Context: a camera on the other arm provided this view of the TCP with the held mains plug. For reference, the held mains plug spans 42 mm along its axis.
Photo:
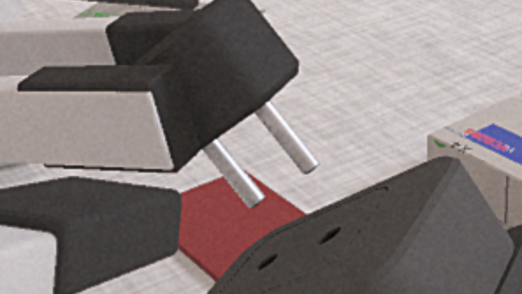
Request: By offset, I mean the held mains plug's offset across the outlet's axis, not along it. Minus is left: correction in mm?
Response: -5 mm
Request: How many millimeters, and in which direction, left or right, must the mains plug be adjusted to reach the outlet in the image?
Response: 5 mm, left
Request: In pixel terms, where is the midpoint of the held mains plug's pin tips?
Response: (284, 186)
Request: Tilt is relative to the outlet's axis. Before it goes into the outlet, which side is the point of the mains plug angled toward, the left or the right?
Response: It's angled toward the right.
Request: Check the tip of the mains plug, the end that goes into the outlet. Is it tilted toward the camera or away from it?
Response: Toward the camera
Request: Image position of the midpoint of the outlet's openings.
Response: (297, 249)
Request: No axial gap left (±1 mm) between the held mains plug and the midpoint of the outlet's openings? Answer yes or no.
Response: No
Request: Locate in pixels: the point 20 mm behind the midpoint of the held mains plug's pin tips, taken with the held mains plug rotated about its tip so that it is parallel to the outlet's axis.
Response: (234, 112)
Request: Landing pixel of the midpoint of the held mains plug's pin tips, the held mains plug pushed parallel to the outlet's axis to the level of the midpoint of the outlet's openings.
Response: (315, 231)
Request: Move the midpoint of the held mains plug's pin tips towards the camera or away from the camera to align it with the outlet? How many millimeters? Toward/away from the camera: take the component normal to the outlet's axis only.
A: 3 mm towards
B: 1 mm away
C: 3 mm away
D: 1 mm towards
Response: A
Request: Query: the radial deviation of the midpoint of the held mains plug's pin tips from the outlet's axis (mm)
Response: 6
